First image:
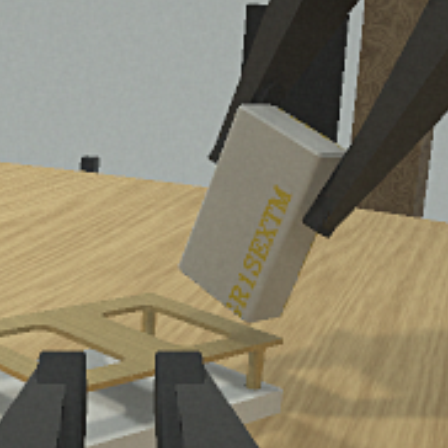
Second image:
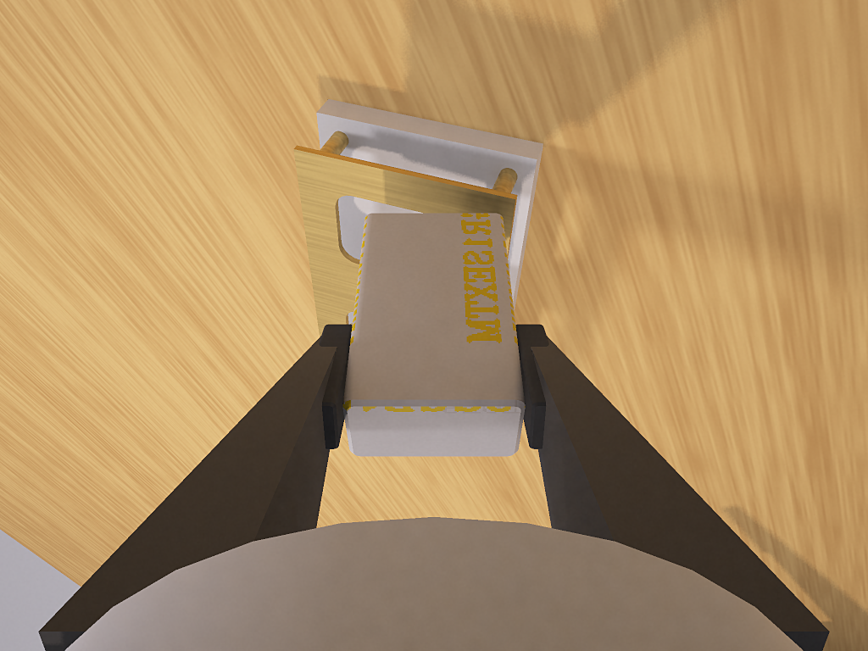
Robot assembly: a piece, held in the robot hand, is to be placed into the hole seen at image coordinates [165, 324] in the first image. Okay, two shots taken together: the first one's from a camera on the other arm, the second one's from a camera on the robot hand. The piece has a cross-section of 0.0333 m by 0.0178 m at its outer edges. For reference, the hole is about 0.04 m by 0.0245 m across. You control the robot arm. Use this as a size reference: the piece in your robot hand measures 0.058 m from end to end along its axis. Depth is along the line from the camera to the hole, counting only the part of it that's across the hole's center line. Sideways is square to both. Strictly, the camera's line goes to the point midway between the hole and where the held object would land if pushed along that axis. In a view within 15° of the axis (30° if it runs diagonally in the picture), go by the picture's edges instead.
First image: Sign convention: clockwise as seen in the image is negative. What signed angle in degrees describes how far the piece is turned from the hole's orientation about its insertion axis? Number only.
2

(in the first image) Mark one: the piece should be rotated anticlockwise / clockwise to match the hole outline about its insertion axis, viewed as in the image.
clockwise

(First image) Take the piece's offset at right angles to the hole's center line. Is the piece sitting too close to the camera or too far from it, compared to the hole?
Too far

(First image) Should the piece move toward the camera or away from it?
toward

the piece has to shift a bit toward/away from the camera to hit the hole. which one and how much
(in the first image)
toward, 2 mm

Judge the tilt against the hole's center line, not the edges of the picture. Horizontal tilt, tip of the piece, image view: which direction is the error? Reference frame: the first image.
Left

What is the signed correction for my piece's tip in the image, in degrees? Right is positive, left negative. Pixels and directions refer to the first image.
15°

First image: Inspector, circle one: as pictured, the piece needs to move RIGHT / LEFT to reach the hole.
Left

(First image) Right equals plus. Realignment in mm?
-19 mm

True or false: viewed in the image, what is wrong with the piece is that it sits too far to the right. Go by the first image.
True

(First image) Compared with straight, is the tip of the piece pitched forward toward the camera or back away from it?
The tip is pitched back away from the camera.
